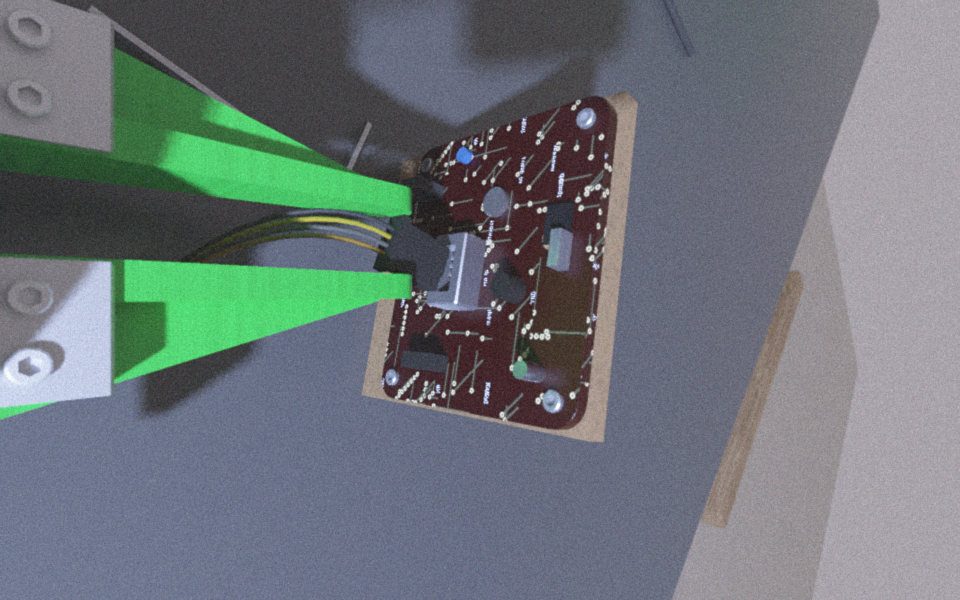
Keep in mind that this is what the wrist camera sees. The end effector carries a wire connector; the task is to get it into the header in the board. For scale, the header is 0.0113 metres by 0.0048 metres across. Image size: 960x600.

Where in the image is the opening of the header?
(445, 268)

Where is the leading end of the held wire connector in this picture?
(437, 270)

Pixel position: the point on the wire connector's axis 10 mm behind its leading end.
(405, 251)

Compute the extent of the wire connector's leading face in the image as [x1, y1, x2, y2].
[424, 248, 450, 292]

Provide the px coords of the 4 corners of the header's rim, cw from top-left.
(442, 246), (455, 244), (448, 291), (435, 291)

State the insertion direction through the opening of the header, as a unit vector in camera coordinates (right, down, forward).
[0.69, 0.21, 0.69]

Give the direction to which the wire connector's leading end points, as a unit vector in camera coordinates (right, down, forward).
[0.65, 0.38, 0.66]

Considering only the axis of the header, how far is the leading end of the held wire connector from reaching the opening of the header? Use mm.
2.9 mm

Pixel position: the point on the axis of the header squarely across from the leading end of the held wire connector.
(436, 265)

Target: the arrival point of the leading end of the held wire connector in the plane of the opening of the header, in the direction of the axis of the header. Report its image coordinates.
(446, 273)

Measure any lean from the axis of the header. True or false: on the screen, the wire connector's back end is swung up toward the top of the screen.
True

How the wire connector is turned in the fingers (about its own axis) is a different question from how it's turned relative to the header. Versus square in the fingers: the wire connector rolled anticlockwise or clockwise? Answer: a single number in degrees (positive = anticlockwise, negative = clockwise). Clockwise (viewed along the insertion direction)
0

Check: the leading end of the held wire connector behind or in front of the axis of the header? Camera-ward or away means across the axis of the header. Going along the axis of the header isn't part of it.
in front

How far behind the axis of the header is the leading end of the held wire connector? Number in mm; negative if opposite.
-1.0
